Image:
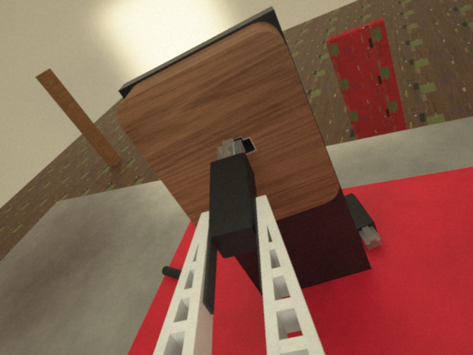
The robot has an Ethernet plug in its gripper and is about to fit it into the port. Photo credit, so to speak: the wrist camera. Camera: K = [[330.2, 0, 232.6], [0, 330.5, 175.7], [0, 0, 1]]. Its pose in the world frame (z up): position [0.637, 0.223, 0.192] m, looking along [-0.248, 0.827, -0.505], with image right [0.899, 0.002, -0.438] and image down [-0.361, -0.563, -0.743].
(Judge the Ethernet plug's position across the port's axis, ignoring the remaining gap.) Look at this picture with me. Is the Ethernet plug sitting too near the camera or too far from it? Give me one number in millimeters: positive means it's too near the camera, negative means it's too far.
+3 mm
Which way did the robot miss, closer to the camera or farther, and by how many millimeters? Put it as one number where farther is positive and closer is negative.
-3 mm
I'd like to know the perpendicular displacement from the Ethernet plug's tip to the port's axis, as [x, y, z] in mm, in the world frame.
[3.2, 0.0, -4.3]
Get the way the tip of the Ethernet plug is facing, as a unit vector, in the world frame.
[0.02, 0.99, 0.13]
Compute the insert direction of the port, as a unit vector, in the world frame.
[0.00, 1.00, 0.00]
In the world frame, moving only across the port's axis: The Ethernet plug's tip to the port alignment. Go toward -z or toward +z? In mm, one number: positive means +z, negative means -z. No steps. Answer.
-4
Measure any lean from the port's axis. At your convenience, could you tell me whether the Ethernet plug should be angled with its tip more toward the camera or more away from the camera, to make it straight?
Away
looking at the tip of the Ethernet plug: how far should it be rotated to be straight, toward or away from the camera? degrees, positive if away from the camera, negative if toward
+6.9°
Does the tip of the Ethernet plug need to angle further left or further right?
Further right
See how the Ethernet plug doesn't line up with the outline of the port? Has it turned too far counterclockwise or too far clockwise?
clockwise
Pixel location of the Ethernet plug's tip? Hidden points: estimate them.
[231, 148]
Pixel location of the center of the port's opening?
[241, 148]
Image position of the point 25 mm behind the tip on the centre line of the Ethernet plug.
[233, 183]
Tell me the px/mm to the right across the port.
2.0
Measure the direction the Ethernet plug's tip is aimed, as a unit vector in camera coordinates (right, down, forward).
[-0.04, -0.66, 0.75]
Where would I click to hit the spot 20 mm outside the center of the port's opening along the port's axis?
[241, 171]
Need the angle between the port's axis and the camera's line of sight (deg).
29.5
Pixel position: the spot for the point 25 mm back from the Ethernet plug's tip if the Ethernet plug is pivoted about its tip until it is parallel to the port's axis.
[230, 178]
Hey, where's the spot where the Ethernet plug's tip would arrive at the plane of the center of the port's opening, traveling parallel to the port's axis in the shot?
[231, 144]
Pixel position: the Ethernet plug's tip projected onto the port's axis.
[241, 152]
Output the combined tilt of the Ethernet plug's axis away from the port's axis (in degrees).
7.3
